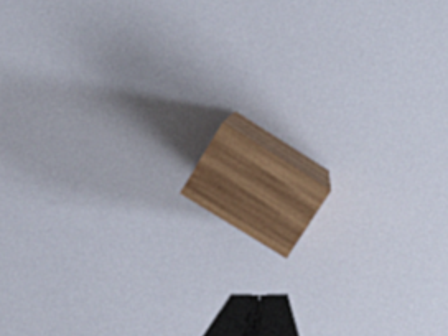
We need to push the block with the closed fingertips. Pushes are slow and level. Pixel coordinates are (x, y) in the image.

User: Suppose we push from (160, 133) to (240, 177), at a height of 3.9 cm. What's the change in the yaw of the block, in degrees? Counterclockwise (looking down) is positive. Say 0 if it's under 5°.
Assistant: 0
